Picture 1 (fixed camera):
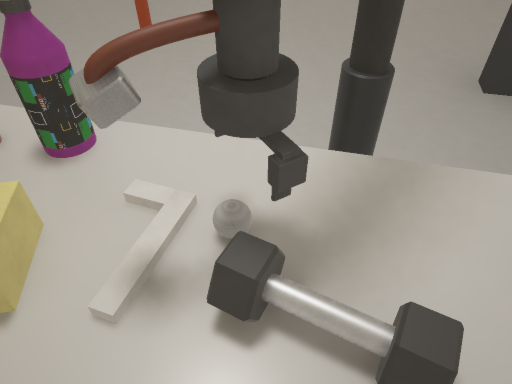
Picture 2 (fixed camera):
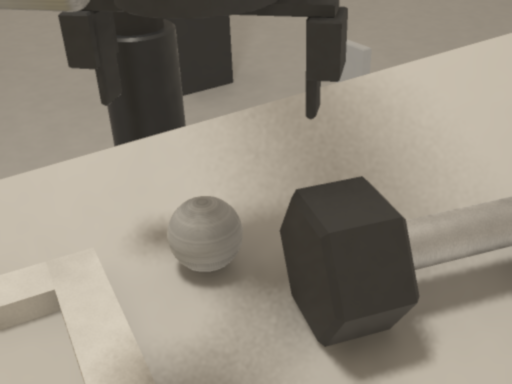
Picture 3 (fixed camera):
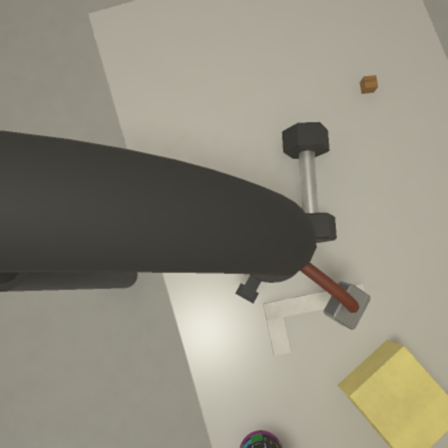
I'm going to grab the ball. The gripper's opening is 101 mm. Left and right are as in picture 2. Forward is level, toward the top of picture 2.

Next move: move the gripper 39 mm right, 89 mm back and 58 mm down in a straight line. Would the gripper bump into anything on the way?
Yes
